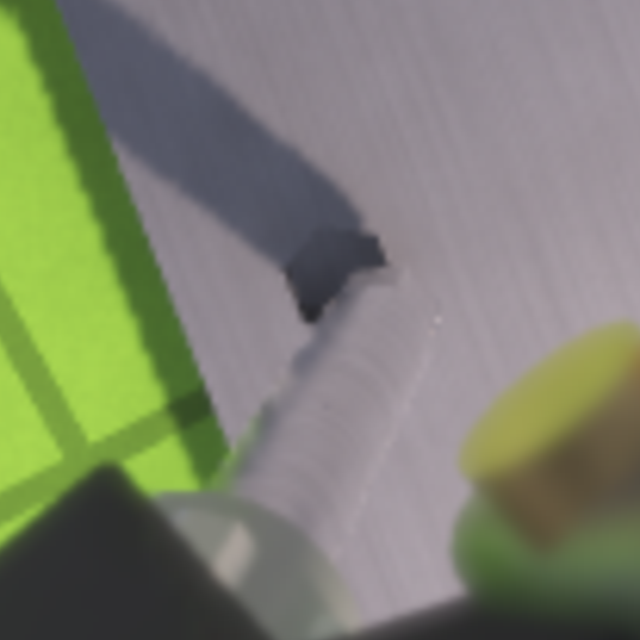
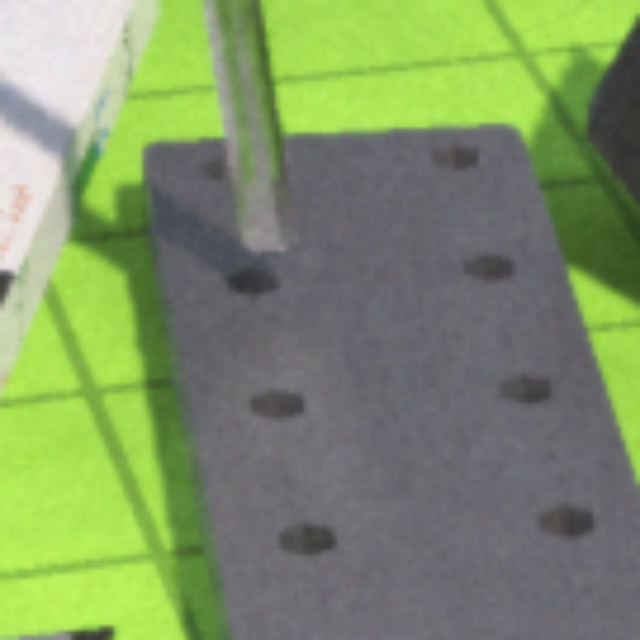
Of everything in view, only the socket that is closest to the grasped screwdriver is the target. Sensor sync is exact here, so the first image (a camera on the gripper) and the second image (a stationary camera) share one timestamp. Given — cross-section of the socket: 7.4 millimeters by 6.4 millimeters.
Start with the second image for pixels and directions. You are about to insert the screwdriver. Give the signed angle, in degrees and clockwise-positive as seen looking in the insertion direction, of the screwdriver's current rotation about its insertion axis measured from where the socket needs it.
-19°

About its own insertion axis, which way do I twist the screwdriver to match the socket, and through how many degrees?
Clockwise, through 19 degrees.

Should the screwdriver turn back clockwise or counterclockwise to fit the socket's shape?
clockwise

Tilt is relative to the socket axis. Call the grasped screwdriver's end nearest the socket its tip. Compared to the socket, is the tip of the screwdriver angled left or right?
Right.

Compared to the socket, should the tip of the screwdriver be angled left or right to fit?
Left.

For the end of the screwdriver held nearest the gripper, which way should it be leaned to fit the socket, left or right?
right

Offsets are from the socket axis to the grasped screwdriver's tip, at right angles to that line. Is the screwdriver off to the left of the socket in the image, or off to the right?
It's off to the right.

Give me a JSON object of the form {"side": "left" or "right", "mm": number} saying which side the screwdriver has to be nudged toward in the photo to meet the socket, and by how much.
{"side": "left", "mm": 2.4}

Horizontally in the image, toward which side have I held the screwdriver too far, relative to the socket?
The right.

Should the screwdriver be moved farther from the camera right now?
Yes

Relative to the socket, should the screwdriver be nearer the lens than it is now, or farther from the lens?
Farther

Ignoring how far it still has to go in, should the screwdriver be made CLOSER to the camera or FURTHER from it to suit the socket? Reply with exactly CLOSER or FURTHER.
FURTHER
